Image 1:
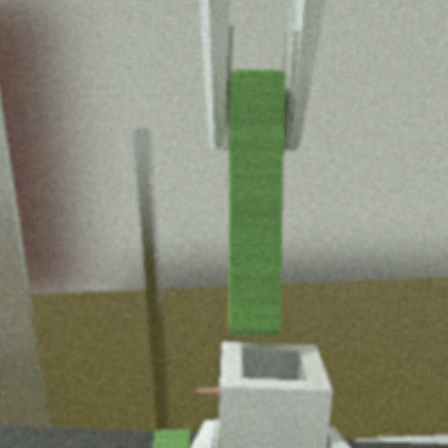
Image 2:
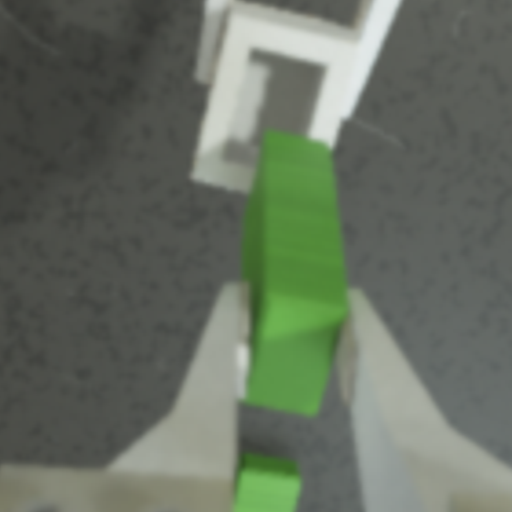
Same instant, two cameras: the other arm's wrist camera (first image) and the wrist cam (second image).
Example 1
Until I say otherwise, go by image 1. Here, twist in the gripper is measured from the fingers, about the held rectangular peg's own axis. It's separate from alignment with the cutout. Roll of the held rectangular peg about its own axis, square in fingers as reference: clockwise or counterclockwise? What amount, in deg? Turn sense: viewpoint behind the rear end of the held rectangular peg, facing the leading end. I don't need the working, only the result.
clockwise, 9 degrees
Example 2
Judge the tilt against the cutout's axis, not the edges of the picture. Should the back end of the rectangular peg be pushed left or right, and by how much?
Right, 3°
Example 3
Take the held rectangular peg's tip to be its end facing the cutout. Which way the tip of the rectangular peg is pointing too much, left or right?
It points too much to the right.
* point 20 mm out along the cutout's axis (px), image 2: (276, 140)
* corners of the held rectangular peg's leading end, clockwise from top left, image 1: (232, 327), (269, 327), (275, 334), (234, 335)
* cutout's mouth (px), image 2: (273, 113)
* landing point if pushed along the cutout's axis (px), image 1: (251, 348)
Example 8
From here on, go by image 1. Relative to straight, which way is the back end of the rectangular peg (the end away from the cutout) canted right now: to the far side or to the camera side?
Far side
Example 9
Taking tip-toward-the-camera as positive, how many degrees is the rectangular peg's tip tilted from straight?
10 degrees
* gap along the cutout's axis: 4.4 mm
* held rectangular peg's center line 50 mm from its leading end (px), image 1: (255, 102)
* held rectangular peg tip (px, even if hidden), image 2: (285, 180)
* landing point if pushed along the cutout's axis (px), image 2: (284, 173)
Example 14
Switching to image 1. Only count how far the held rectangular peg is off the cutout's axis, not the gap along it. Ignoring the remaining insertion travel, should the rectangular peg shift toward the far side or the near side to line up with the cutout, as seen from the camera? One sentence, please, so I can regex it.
It should shift toward the near side.
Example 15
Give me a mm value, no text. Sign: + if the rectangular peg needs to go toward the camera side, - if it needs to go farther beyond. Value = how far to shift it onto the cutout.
9.8
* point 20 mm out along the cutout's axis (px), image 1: (279, 274)
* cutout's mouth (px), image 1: (272, 363)
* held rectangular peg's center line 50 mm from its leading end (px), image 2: (290, 340)
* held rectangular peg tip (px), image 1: (252, 331)
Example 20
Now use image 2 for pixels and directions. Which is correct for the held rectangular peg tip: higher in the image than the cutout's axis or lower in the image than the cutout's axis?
lower
